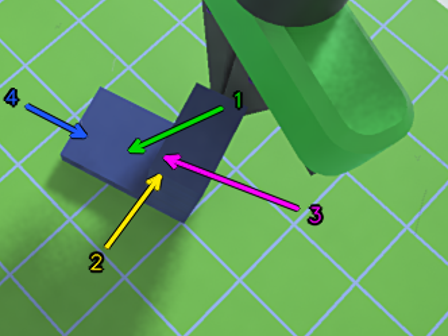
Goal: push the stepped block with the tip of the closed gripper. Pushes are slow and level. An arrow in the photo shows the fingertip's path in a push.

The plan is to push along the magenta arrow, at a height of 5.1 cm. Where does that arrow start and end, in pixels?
From (297, 208) to (166, 157)

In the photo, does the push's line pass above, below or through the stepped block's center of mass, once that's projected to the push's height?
Below it

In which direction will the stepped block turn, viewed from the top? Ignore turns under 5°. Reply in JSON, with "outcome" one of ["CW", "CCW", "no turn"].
{"outcome": "CW"}
